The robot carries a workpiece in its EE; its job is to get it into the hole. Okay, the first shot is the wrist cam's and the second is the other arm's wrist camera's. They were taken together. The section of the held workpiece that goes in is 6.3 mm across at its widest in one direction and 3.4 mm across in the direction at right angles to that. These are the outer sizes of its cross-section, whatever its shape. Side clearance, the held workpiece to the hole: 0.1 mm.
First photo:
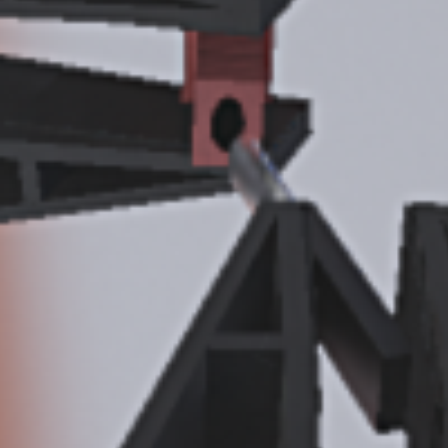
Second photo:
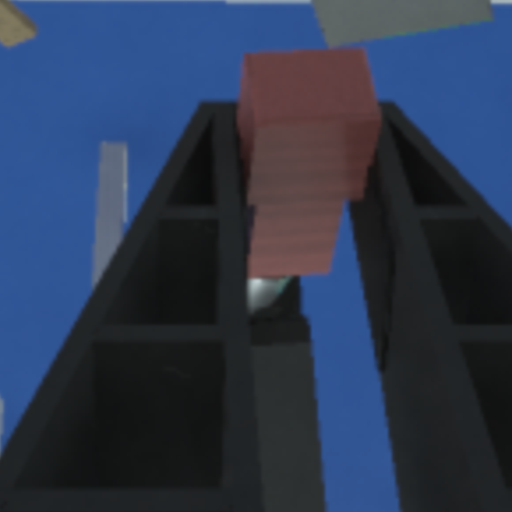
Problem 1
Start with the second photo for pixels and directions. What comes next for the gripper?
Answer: Tilt the workpiece's back end 7° right and 18° to the near side, pivoting on its tip. Move the workpiece 1.3 mm right and 1.3 mm to the near side. Then guide it straight in.
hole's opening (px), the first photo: (227, 124)
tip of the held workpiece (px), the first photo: (242, 160)
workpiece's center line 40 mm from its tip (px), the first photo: (397, 394)
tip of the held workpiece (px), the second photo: (270, 268)
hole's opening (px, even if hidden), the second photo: (283, 251)
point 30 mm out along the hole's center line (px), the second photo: (262, 374)
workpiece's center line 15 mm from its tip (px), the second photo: (252, 295)
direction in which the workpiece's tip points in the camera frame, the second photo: [0.10, -0.30, -0.95]
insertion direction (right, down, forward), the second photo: [0.04, -0.60, -0.80]
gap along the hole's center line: 6.0 mm
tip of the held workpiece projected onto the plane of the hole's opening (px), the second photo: (274, 240)
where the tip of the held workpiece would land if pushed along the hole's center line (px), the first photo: (242, 132)
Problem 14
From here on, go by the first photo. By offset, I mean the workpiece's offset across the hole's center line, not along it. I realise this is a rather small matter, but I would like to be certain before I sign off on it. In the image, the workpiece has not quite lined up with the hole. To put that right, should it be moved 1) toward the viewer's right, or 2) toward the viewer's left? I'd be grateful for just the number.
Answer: 2
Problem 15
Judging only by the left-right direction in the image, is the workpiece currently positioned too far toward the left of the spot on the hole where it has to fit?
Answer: No
